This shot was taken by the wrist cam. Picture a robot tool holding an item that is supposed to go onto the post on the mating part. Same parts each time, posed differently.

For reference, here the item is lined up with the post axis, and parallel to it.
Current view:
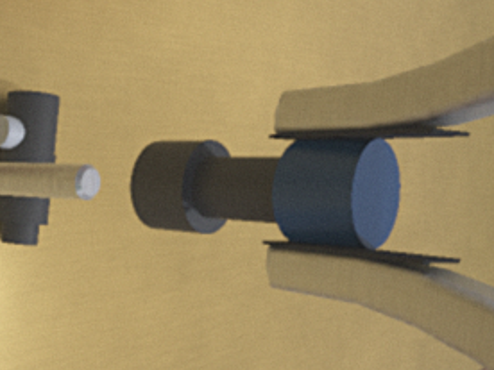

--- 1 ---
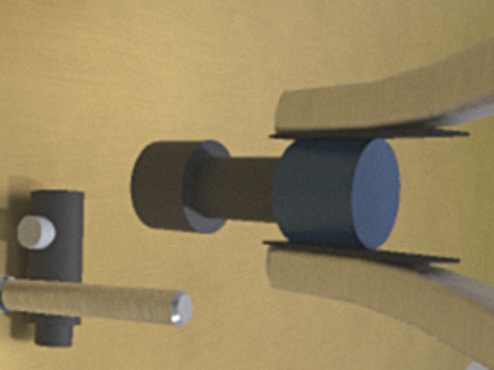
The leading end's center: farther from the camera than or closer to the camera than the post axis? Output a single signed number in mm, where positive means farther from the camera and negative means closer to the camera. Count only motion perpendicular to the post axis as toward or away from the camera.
-14.8
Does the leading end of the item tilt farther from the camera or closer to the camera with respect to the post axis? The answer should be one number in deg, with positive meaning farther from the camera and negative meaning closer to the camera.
+6
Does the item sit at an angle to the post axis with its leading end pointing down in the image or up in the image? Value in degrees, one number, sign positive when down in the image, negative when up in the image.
-5

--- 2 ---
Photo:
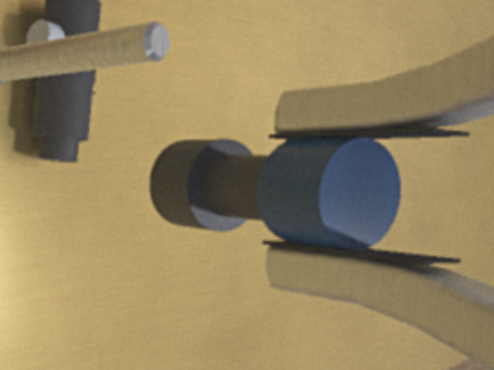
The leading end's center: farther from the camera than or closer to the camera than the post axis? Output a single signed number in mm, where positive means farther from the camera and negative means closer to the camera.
+3.6
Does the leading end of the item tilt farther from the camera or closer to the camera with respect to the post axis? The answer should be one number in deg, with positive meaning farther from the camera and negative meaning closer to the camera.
+16
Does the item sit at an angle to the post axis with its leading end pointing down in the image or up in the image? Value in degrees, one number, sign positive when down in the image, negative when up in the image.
+1

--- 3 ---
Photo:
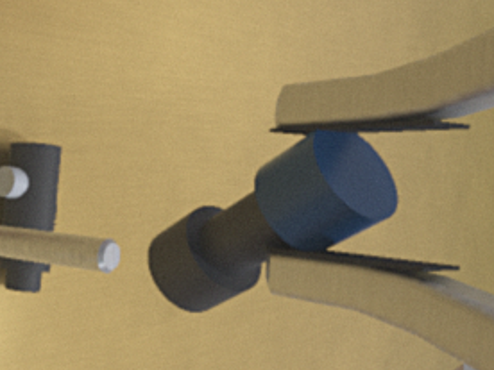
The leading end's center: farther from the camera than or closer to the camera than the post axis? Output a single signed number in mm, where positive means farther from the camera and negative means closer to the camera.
-6.0
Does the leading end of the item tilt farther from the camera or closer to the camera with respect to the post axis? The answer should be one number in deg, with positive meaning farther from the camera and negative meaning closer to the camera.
+18
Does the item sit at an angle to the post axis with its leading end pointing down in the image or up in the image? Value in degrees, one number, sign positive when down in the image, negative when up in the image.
+28

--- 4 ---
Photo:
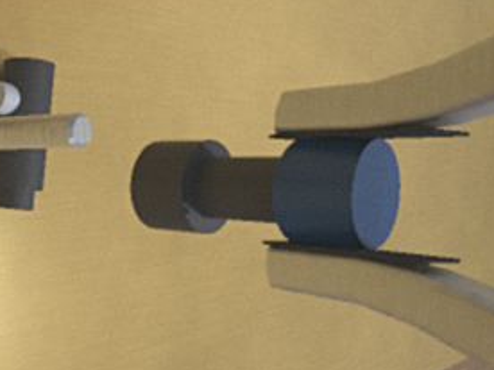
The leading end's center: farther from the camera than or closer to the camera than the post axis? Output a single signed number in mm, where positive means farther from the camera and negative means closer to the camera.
-2.1
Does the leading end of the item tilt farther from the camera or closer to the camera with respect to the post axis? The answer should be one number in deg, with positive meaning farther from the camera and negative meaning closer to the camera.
0
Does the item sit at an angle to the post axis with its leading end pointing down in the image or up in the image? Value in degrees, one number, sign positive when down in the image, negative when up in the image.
0

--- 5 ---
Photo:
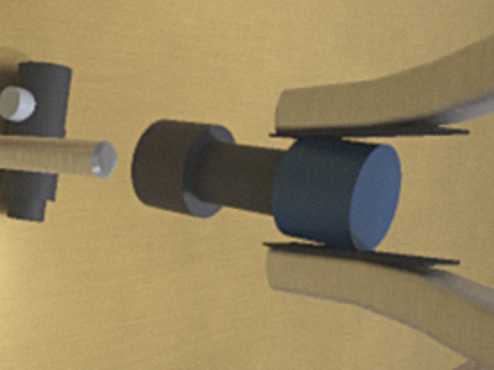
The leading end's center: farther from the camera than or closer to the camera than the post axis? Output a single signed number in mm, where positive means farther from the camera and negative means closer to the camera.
+1.8
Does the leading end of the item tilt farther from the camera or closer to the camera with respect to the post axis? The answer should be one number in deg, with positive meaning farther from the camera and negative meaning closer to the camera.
0
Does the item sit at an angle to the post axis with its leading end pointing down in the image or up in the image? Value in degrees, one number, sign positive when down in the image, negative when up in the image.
-4

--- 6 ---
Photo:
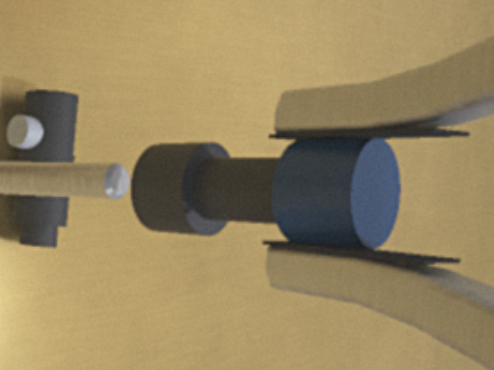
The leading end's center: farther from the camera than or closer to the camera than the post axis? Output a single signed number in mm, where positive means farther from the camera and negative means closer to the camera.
-1.8
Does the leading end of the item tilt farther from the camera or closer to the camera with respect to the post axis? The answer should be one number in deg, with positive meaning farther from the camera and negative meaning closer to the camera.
0
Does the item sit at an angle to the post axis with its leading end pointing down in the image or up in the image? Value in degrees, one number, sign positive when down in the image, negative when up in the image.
0
